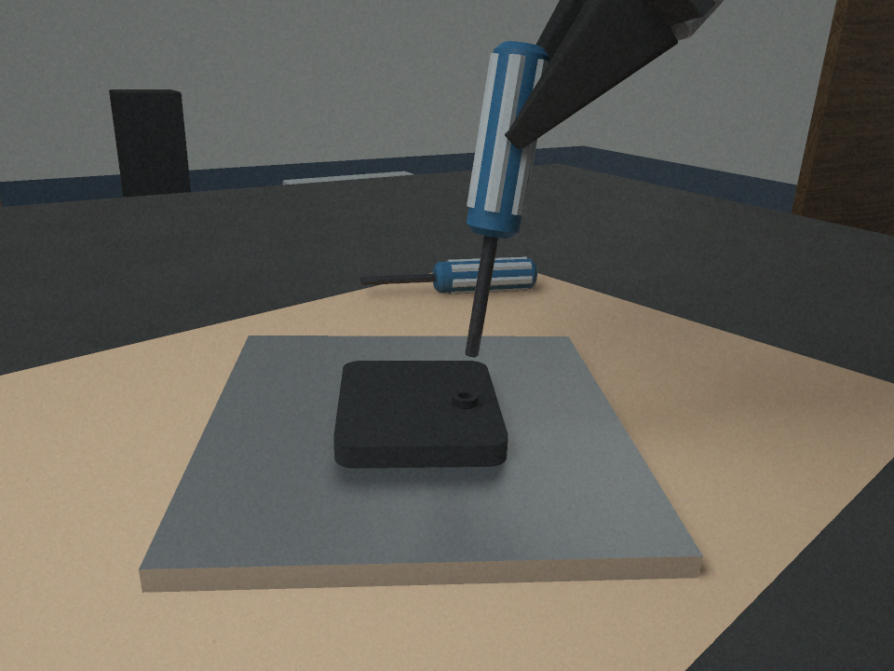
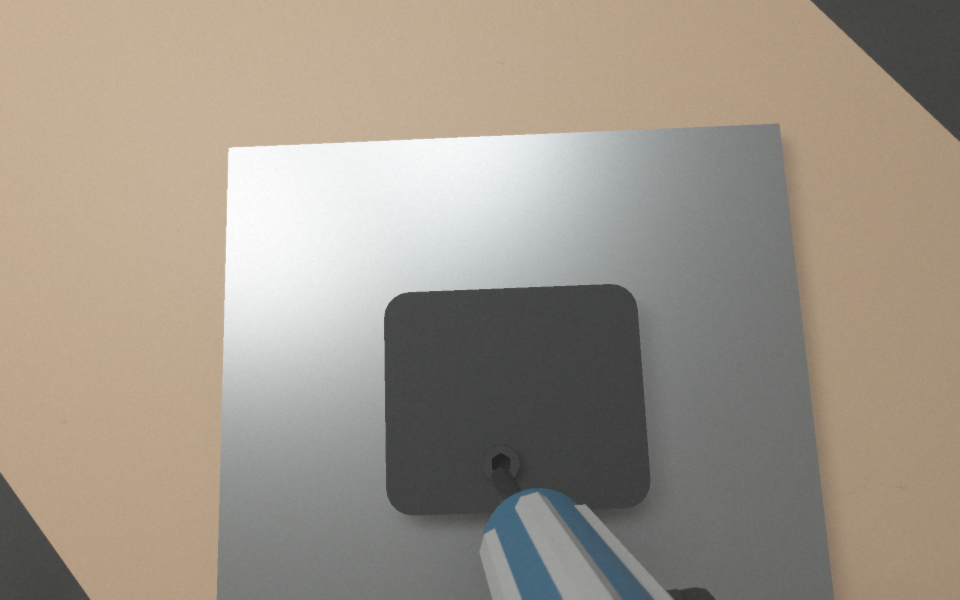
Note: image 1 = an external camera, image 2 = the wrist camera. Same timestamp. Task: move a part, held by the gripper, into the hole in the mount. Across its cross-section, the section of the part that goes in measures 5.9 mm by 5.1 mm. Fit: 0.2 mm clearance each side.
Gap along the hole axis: 18.9 mm
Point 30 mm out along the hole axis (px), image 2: x=501, y=474
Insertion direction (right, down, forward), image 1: [-0.03, 0.93, 0.37]
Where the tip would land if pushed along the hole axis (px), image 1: x=469, y=395
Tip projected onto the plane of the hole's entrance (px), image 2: x=500, y=470
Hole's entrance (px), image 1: x=465, y=395
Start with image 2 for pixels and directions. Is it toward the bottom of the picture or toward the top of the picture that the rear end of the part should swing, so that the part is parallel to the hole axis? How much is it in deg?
Up, 7 deg
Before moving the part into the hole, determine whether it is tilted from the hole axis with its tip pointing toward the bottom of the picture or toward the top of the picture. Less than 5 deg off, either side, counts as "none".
Up
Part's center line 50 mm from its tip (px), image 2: x=533, y=537
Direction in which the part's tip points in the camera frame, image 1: [-0.15, 0.96, 0.24]
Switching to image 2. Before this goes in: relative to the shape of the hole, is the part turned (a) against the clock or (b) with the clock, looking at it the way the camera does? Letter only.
a
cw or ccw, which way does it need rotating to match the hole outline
cw
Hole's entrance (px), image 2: x=501, y=463
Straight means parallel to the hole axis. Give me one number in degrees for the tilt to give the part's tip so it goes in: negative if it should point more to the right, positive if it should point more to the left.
-7°
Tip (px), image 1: x=471, y=355
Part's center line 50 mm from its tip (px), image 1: x=491, y=238
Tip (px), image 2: x=501, y=477
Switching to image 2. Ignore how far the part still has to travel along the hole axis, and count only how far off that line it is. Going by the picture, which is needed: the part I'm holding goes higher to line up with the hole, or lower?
higher
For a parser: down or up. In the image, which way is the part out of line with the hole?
down
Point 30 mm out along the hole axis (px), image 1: x=468, y=331
